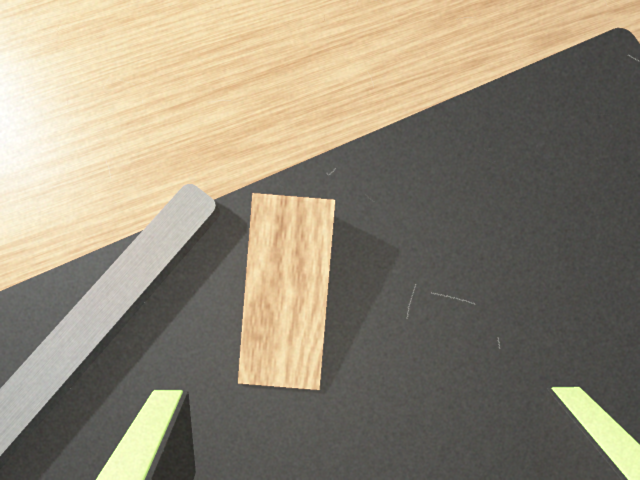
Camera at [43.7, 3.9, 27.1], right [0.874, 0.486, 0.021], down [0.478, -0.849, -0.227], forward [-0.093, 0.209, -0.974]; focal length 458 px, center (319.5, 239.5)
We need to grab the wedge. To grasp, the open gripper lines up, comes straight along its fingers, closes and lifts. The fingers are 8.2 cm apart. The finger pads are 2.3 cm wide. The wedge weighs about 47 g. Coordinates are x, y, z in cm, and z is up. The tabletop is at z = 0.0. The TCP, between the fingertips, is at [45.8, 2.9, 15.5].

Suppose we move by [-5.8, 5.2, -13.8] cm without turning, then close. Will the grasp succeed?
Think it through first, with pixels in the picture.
Open fingertips: [217, 249] and [362, 249]
Their height above the table: 1.7 cm
Way in: clear.
The fingers overlap it by 1.0 cm from their tips.
Width at the pads: 4.7 cm
Once gripped, the pads press on it about 5° from head-on.
Weight: about 47 g
Center of mass: [289, 269]
The pads can hold that.
Answer: Yes
